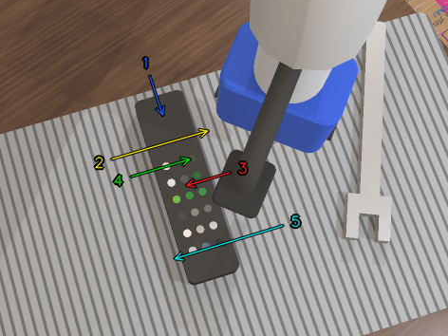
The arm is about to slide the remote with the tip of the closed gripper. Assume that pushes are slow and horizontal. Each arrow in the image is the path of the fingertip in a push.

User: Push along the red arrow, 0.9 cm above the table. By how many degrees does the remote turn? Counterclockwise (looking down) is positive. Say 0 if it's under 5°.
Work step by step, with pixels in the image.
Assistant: The push goes from [230, 172] to [186, 185].
In the image, it goes mostly left.
The center of mass is at [185, 185].
The push's line passes through the center of mass.
Pushing left, through the center of mass, slides it with almost no turn.
Answer: 0
